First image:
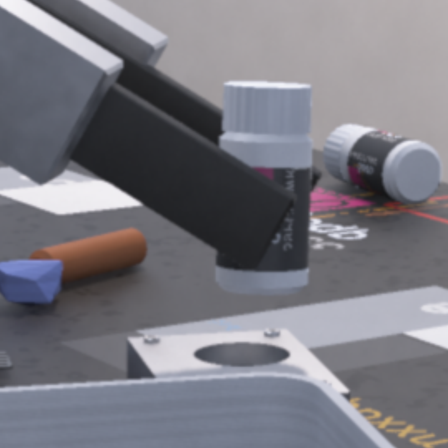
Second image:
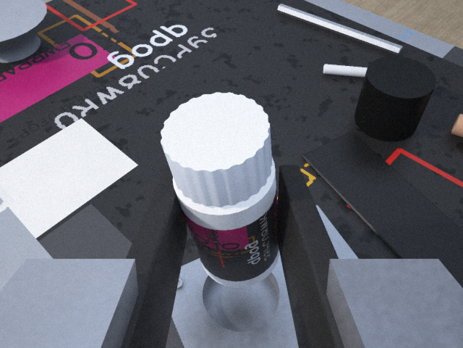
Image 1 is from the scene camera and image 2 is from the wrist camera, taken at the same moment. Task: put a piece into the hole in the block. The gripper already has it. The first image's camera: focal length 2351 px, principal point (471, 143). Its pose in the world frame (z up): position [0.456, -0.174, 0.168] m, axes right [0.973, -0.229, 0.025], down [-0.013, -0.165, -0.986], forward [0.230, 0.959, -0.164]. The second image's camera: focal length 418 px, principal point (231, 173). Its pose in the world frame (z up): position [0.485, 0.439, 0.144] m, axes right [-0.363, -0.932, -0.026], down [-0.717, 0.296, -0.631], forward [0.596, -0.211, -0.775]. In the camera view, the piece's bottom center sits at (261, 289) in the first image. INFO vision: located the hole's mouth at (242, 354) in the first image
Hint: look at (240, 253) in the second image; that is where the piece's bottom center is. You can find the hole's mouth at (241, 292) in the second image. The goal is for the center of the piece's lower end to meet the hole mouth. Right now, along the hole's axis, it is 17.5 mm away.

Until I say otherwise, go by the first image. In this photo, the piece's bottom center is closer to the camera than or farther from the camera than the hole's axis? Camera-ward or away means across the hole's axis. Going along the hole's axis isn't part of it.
Closer
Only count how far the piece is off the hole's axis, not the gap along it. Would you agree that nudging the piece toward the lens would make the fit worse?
Yes
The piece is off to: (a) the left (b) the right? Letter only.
b
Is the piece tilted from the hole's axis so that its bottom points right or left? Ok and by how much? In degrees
Left, 1°
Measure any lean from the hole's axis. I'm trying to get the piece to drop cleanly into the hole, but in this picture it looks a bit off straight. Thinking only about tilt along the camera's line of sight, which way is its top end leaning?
Away from the camera
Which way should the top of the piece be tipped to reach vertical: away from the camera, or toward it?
toward
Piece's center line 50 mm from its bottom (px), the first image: (267, 96)
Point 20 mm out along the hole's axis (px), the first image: (242, 279)
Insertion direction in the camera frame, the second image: [0.03, 0.63, 0.77]
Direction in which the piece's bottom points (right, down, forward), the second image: [0.12, 0.63, 0.77]
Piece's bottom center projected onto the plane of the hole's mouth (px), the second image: (240, 278)
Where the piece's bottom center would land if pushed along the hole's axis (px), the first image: (260, 355)
